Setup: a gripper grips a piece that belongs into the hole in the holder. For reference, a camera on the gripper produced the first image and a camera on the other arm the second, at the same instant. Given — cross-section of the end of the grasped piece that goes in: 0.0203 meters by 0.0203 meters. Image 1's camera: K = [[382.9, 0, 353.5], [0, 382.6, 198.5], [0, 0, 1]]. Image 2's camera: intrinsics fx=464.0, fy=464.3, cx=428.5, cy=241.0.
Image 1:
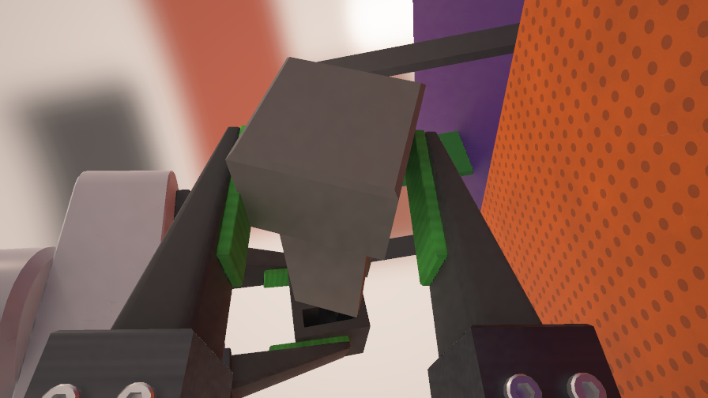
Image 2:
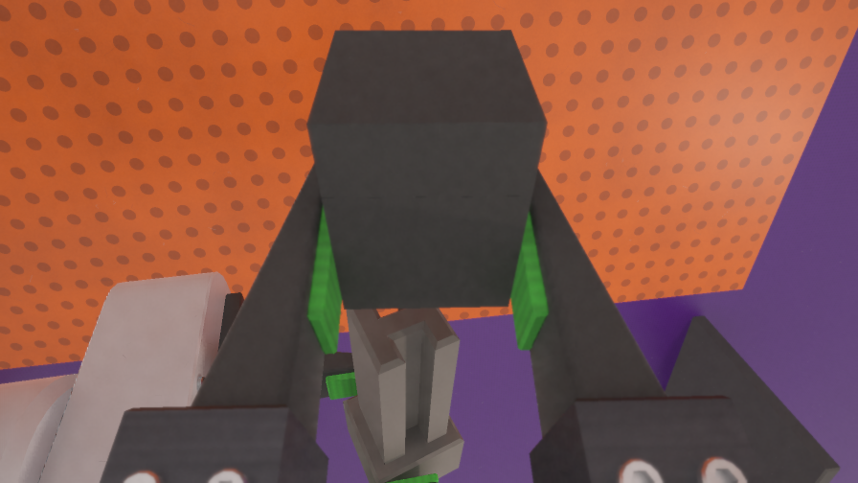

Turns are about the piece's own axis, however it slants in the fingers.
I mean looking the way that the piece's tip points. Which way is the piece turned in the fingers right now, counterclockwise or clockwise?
clockwise
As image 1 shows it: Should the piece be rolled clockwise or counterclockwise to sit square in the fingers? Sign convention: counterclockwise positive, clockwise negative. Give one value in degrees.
16
